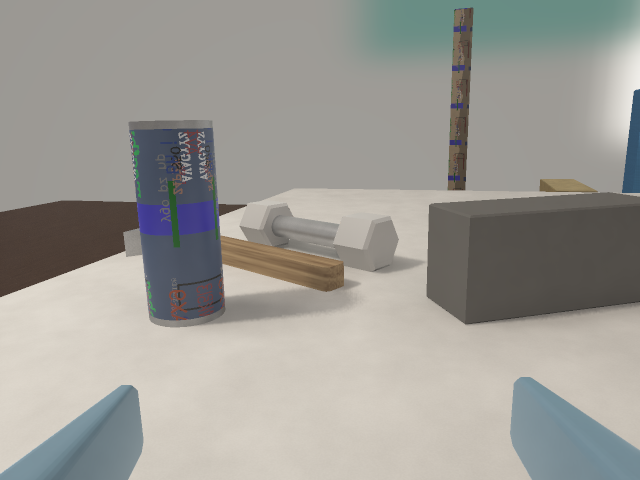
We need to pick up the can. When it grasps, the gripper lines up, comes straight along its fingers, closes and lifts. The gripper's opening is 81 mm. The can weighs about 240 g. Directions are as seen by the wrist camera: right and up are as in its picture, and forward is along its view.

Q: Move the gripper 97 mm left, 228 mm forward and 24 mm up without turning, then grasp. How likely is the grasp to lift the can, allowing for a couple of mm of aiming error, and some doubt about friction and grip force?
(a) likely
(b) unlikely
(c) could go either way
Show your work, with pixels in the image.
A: Open fingertips: (121, 261) and (239, 258)
Their height above the table: 42 mm
Way in: clear.
The fingers overlap it by 18 mm from their tips.
Width at the pads: 49 mm
Once gripped, the pads press on it about 15° from head-on.
Weight: about 240 g
Center of mass: (180, 221)
The pads can hold that.
Answer: a

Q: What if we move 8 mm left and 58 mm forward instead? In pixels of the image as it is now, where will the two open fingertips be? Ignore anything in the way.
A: (180, 354) and (421, 349)

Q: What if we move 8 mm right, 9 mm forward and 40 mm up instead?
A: (189, 232) and (532, 225)

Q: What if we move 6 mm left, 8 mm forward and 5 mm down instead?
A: (128, 424) and (472, 417)

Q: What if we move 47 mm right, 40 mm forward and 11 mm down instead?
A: (347, 403) and (617, 398)

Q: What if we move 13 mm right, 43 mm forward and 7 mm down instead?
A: (233, 387) and (497, 382)

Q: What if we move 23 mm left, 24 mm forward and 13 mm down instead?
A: (89, 433) and (391, 427)

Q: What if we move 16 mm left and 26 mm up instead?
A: (67, 298) and (437, 290)
